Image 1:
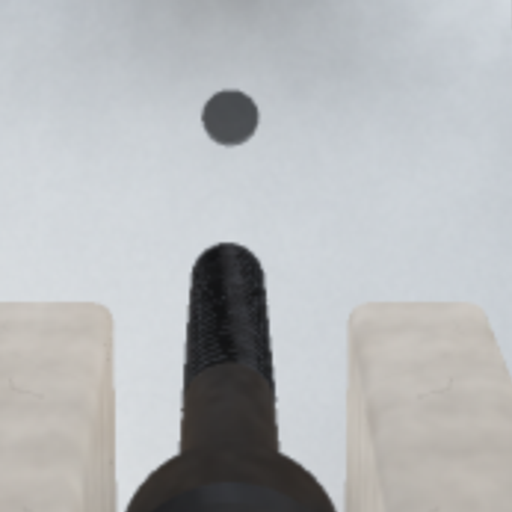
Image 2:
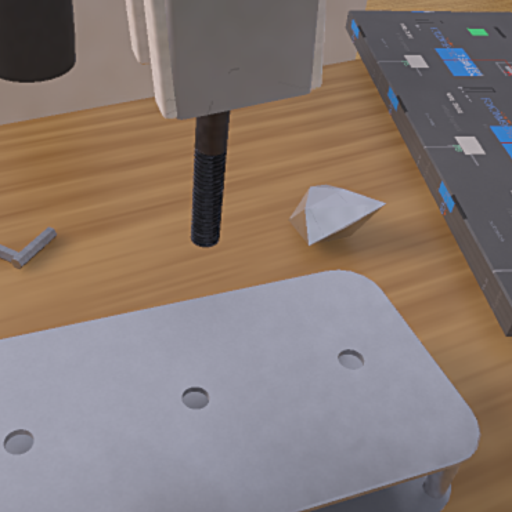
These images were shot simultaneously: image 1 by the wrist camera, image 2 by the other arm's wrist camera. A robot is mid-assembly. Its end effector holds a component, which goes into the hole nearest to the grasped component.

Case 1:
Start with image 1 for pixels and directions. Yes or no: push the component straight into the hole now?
Yes. It's lined up and straight, so push it straight in.

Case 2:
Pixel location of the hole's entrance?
x=230, y=117

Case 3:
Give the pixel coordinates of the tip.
x=227, y=277

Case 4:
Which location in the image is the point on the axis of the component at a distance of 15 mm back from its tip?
x=228, y=381

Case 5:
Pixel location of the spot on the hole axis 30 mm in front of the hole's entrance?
x=230, y=214

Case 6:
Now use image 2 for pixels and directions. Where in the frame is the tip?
x=205, y=238

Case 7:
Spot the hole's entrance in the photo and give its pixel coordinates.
x=195, y=397

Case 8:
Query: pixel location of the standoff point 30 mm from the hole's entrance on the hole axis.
x=202, y=294

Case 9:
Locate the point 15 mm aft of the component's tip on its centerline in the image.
x=209, y=163

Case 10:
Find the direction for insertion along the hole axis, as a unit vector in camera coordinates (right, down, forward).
[-0.04, 0.73, 0.68]

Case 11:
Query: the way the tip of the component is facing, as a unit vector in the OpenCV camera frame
[-0.04, 0.73, 0.69]

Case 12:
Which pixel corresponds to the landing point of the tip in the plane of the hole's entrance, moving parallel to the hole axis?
x=195, y=397

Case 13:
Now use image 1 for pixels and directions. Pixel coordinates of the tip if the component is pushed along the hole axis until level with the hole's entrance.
x=228, y=118
